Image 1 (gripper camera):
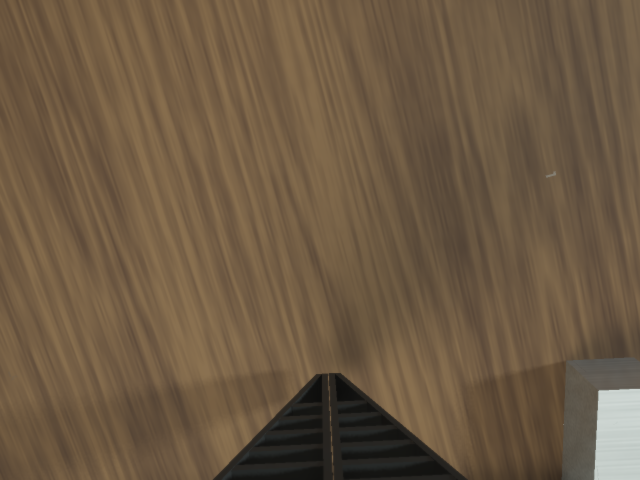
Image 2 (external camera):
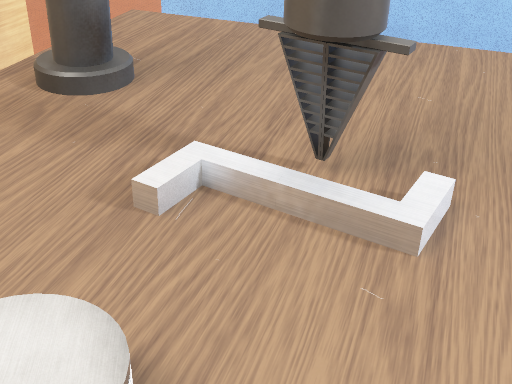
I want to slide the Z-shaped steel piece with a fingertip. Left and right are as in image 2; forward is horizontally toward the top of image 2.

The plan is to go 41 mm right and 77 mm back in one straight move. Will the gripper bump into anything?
Yes.
